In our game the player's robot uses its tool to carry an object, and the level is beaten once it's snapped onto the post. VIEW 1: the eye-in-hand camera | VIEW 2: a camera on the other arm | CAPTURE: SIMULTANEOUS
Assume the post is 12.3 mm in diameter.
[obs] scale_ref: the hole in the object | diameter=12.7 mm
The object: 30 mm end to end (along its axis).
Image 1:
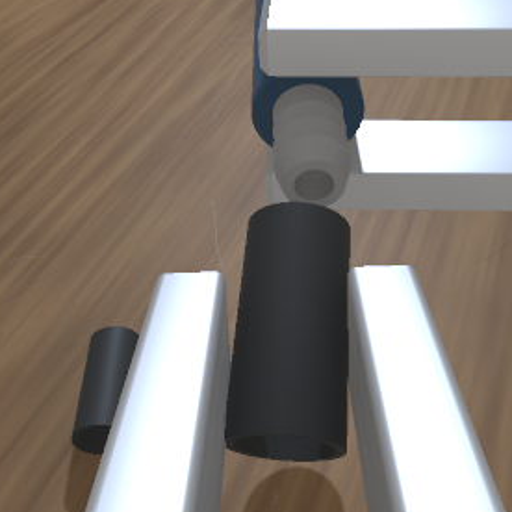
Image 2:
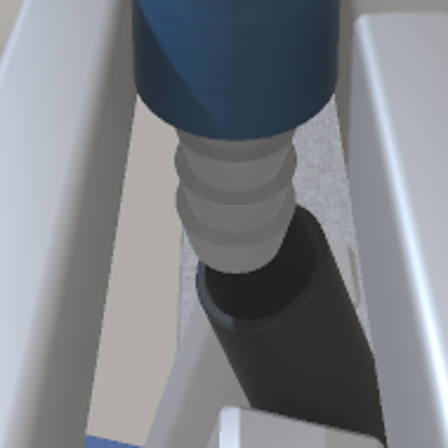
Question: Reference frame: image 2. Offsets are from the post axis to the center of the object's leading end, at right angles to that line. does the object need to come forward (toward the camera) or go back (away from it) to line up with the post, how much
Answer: forward, 3 mm
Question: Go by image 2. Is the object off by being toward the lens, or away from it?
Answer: Away from the lens, 3 mm.
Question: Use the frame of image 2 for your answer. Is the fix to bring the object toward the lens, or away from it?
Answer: Toward the lens, 3 mm.
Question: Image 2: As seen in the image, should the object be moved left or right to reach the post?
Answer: Left
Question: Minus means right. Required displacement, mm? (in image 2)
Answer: 3 mm
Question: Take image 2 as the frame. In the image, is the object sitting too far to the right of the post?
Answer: Yes
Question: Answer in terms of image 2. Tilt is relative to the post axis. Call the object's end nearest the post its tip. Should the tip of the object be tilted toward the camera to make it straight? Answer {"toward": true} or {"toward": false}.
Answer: {"toward": false}
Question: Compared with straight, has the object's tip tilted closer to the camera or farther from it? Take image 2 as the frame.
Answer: Closer to the camera.
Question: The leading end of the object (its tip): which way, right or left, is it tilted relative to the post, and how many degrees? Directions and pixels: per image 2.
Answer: Left, 18°
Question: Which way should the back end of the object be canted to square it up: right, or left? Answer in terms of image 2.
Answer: It should be canted left.
